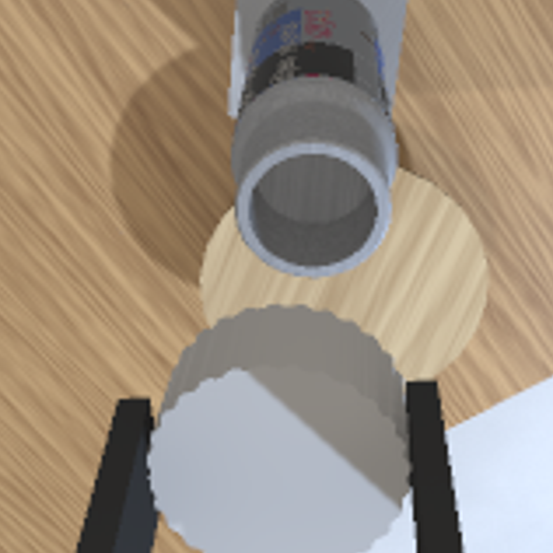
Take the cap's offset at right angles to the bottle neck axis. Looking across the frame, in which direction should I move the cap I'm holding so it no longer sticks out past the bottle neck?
To the right.

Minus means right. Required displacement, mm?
-2.5 mm

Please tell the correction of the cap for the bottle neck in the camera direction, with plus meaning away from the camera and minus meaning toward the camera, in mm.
-8.7 mm

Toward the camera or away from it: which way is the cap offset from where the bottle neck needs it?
Away

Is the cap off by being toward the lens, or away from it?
Away from the lens, 8.7 mm.
